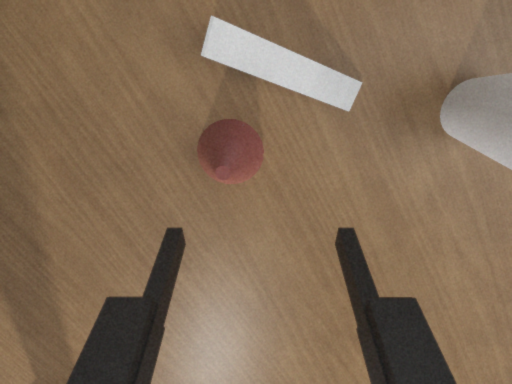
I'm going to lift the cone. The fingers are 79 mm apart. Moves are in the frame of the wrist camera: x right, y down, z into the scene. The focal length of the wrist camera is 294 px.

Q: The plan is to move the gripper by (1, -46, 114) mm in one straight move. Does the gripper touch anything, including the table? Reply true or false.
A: true
